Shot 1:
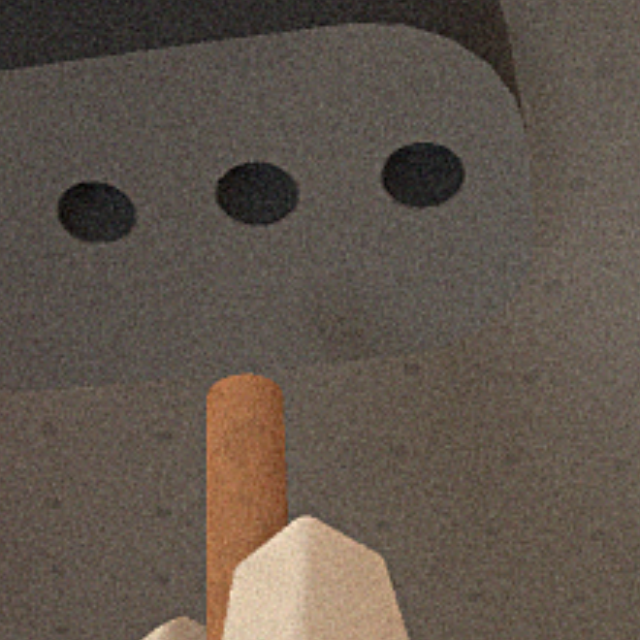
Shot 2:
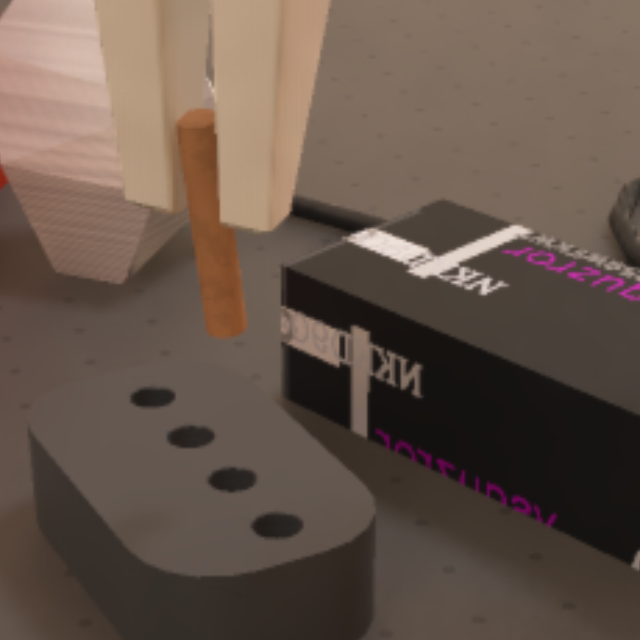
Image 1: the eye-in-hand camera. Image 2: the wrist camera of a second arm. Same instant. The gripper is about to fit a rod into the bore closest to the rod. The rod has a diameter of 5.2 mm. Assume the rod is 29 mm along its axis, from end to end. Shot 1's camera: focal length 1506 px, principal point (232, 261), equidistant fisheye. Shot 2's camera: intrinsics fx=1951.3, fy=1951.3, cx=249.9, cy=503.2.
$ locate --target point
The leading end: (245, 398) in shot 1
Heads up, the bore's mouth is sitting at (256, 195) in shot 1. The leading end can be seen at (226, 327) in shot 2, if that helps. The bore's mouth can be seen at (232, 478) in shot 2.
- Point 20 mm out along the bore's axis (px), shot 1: (245, 372)
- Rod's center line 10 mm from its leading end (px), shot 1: (247, 520)
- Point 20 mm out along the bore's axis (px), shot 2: (227, 344)
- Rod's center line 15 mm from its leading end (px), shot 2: (212, 223)
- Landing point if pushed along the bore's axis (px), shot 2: (231, 479)
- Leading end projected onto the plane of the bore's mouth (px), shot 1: (257, 196)

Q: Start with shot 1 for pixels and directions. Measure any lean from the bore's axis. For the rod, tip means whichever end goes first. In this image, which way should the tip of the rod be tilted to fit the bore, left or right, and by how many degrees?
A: Right, 3.7 degrees

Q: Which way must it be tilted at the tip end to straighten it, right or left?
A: right

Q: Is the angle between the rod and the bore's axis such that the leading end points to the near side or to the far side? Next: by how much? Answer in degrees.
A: Near side, 6.3°

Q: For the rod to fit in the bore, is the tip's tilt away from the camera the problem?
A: No

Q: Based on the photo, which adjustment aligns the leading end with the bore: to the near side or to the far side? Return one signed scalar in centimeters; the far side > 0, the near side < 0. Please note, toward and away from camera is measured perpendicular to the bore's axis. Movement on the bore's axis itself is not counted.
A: 0.0

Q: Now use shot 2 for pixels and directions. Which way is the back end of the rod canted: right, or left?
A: It's canted left.

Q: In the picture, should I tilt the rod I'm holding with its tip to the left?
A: Yes
